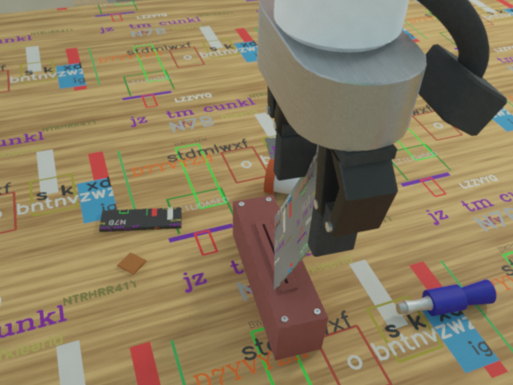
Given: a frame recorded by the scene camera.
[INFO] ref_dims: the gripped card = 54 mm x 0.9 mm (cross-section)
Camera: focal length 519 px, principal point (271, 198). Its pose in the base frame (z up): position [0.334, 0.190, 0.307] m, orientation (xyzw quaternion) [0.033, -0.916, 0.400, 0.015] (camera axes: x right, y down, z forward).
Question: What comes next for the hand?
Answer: Swing the gripped card's rear end 16° left and 14° to the far side, pivoting on its leading end. Turn it 15° counterclockwise, as seen from its rear end. Move the gripped card 6.8 mm to the far side. Then slide it straight in.

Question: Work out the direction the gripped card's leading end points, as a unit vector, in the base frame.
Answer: [0.27, -0.24, -0.93]

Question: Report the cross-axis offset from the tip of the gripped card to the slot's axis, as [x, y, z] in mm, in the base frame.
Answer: [0.0, -6.8, 0.0]

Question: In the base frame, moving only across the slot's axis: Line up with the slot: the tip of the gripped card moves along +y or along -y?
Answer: -y

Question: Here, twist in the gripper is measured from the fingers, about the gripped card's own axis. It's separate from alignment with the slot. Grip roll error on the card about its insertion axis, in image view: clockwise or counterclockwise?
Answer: clockwise

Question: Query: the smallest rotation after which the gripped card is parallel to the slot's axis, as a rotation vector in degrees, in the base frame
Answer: [14, 16, 0]
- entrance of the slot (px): (274, 252)
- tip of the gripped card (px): (274, 251)
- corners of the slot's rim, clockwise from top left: (262, 224), (264, 224), (288, 282), (285, 283)
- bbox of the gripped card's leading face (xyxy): [273, 218, 275, 288]
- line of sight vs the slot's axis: 41°
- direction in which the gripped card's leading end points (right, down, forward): [-0.31, 0.50, 0.81]
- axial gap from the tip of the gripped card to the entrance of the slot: 8.0 mm
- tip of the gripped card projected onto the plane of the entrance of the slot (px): (274, 259)
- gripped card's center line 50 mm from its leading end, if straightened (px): (279, 196)
